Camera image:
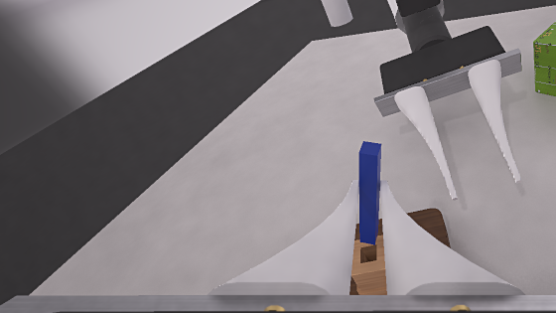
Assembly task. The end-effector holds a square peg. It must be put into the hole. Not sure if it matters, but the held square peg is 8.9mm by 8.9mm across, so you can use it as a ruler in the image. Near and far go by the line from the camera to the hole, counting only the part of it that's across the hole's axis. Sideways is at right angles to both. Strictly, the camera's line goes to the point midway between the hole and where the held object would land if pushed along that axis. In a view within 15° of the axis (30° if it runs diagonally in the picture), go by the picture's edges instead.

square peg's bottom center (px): (369, 236)
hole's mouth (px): (368, 253)
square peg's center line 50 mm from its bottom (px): (370, 173)
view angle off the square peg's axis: 35.8°
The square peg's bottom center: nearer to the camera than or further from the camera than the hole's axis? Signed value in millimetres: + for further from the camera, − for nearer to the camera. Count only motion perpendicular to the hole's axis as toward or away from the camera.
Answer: 0.3
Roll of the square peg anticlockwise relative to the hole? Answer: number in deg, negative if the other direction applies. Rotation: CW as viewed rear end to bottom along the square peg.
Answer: -12.1
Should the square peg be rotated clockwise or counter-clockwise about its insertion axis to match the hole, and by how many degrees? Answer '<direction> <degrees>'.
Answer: counter-clockwise 12.1
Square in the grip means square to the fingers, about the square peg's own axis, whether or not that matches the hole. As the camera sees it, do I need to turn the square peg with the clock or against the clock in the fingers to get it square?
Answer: against
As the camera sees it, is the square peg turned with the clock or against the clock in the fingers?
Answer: with
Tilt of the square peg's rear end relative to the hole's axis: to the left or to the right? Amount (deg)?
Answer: right, 17.1°
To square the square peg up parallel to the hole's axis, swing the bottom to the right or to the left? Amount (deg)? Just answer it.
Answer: right, 17.1°
